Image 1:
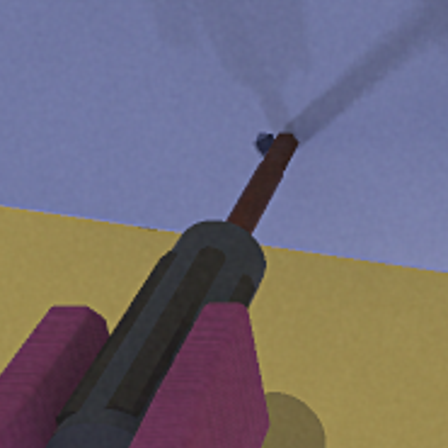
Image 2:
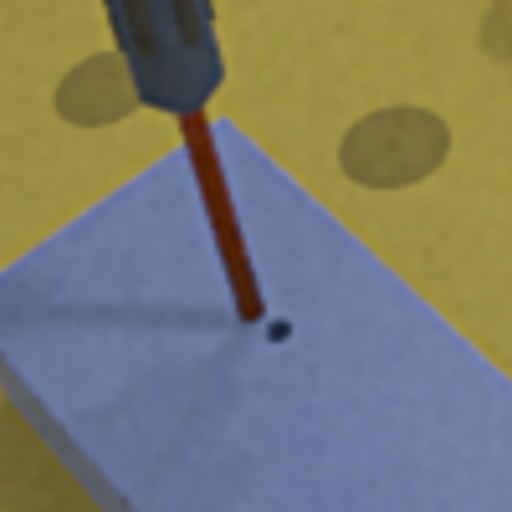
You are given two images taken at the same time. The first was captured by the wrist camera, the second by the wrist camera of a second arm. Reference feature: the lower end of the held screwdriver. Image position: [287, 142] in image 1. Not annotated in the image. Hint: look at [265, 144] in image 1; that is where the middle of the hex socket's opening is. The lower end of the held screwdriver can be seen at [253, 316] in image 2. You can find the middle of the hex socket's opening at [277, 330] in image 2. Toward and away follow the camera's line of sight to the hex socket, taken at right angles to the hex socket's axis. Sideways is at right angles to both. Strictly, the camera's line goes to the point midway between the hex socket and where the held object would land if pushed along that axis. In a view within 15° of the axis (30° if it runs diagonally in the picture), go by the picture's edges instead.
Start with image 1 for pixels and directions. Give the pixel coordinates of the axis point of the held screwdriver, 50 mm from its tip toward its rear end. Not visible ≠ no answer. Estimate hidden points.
[183, 325]

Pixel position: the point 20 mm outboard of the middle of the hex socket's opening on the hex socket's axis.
[191, 185]

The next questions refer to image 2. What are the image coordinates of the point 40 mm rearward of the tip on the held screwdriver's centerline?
[171, 48]

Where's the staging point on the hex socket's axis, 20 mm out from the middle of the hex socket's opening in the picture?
[241, 230]

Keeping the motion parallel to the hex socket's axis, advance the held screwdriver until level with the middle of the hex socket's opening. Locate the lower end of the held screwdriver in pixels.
[254, 318]

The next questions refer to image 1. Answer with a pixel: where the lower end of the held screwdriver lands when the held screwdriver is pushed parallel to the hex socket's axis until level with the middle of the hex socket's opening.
[288, 141]

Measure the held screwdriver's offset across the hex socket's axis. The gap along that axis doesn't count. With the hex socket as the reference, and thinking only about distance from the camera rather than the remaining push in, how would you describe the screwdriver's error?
Closer to the camera than the target

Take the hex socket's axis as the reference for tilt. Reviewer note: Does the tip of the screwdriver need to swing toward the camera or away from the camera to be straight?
The tip needs to swing 9° toward the camera.

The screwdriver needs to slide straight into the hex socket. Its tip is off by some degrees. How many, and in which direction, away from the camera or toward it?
9 degrees, away from the camera.

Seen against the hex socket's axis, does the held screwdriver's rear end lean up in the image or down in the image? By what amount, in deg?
down, 14°

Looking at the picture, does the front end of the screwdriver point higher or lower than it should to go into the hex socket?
higher
